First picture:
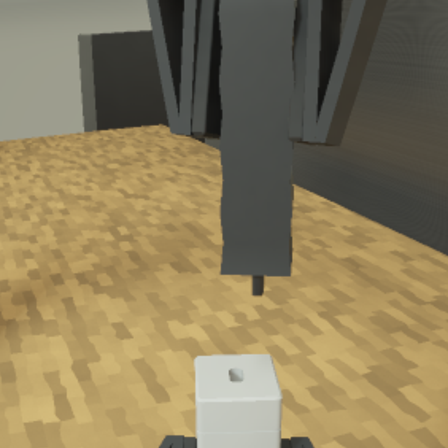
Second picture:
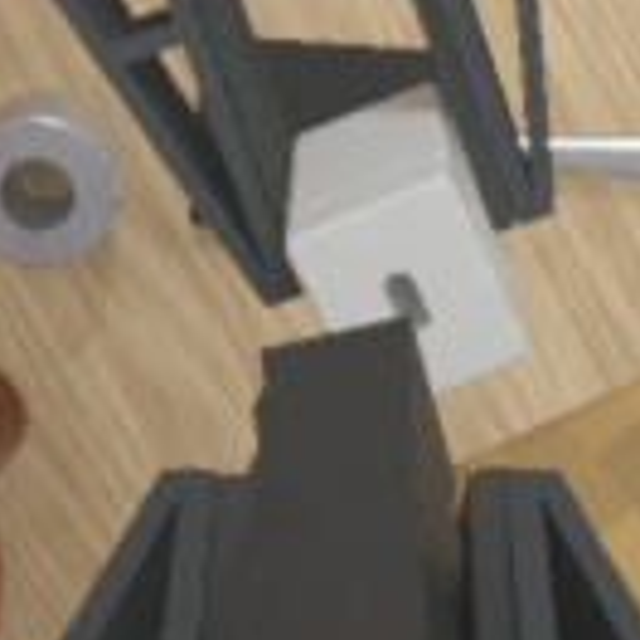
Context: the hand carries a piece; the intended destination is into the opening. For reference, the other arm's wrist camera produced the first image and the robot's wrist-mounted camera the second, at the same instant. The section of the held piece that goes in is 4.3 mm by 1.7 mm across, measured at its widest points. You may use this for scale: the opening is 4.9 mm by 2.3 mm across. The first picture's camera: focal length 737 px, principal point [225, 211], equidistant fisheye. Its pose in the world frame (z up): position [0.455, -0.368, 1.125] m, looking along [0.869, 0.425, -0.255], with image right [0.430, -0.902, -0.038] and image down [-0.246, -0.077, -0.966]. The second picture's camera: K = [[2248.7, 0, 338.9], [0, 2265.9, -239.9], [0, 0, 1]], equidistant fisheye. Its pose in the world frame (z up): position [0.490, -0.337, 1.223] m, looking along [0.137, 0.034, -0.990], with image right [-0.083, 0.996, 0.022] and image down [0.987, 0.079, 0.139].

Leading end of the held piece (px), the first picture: [258, 291]
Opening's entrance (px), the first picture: [236, 375]
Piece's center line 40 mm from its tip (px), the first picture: [259, 18]
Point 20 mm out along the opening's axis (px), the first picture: [236, 255]
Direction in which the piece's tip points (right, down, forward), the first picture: [0.00, 0.97, 0.26]
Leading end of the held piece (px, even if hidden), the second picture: [359, 387]
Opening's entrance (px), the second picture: [407, 302]
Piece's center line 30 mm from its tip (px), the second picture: [358, 616]
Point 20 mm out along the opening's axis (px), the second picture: [412, 421]
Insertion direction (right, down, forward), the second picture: [0.01, -0.15, 0.99]
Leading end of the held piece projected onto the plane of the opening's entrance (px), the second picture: [359, 302]
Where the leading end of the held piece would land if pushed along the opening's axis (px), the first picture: [256, 378]
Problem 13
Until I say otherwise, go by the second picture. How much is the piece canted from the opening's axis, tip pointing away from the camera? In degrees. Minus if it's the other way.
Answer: 0
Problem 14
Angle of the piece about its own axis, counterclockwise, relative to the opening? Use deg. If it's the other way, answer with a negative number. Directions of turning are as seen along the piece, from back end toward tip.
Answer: -9
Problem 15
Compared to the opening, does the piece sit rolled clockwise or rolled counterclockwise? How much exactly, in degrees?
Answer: Clockwise, 9°
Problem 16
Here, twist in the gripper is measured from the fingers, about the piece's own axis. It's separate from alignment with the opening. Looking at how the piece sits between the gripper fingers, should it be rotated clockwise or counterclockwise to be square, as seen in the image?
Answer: Clockwise
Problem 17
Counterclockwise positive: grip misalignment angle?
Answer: +14°
